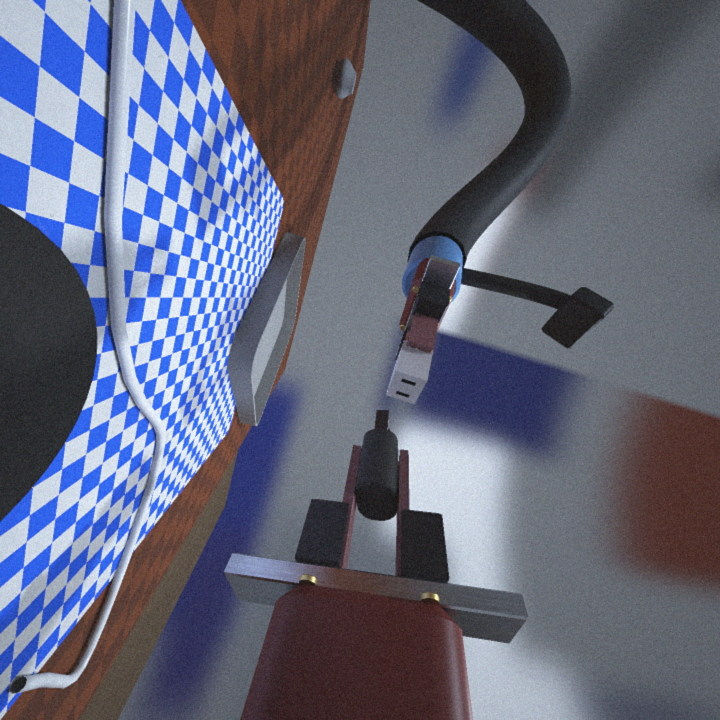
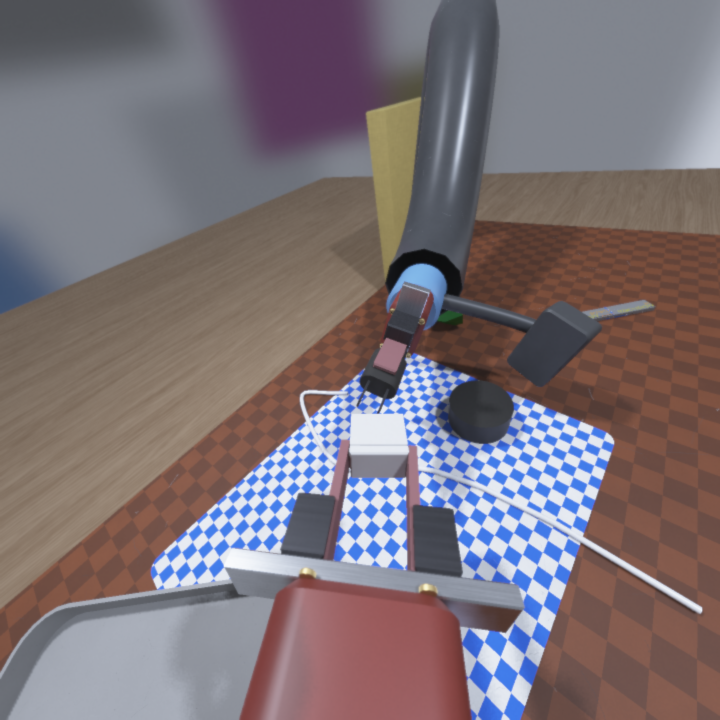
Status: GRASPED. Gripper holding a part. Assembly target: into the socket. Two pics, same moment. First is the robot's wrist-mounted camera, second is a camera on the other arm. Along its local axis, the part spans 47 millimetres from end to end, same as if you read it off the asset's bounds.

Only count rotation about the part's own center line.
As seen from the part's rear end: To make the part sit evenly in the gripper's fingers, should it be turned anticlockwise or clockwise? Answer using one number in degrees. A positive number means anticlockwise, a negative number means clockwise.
-5
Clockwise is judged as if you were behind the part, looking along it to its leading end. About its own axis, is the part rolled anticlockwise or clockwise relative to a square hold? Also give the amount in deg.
anticlockwise, 5 deg
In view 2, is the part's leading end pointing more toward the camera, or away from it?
toward
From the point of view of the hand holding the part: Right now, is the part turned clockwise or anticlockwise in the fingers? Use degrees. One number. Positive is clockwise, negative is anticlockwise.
-5
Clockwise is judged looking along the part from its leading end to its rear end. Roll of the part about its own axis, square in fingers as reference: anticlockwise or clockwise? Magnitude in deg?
clockwise, 5 deg
